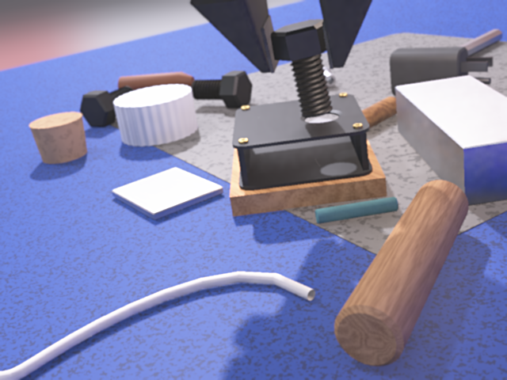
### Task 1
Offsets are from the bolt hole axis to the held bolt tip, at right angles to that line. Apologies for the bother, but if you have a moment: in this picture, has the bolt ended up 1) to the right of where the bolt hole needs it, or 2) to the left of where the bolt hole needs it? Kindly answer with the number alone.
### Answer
2

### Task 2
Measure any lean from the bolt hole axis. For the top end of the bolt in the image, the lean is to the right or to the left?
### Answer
left

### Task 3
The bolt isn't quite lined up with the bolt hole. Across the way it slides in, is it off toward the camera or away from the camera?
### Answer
toward

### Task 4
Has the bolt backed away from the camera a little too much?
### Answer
No
